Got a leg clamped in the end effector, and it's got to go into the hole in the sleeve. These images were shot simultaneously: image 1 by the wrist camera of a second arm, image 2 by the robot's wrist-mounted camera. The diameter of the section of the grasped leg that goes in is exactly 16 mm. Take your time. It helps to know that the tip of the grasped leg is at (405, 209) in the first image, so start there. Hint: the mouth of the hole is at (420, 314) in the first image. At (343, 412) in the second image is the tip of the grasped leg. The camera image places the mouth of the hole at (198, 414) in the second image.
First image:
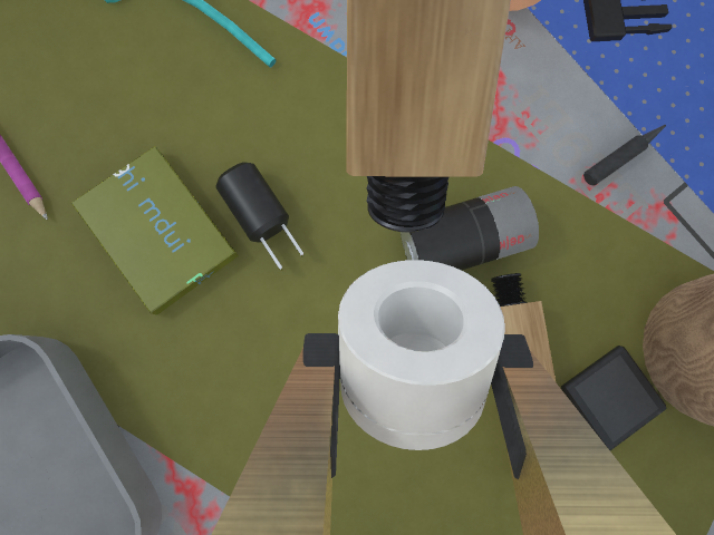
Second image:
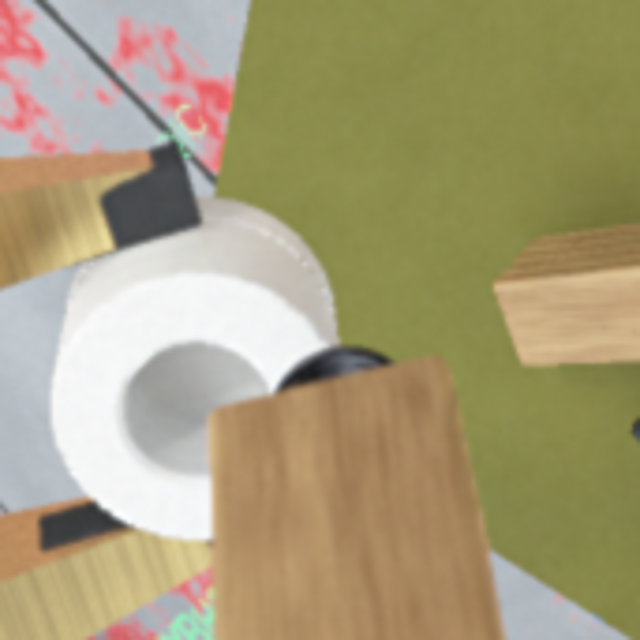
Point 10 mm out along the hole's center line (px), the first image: (425, 277)
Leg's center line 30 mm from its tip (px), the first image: (416, 63)
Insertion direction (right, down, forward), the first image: [0.00, 0.73, 0.68]
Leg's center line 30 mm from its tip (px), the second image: (360, 566)
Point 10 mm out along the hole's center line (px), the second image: (197, 457)
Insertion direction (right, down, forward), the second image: [0.00, -0.58, 0.81]
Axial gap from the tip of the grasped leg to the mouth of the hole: 13.2 mm
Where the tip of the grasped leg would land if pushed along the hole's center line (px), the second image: (336, 356)
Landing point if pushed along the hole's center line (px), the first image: (401, 258)

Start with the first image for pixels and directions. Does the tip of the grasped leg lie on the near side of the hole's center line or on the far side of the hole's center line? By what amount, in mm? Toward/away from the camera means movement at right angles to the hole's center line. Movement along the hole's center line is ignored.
Far side, 15.9 mm

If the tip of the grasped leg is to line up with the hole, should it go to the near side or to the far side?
Near side

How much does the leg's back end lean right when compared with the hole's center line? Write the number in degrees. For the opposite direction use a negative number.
0

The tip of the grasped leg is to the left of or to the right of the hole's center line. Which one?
Left

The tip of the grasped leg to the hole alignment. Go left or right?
Right
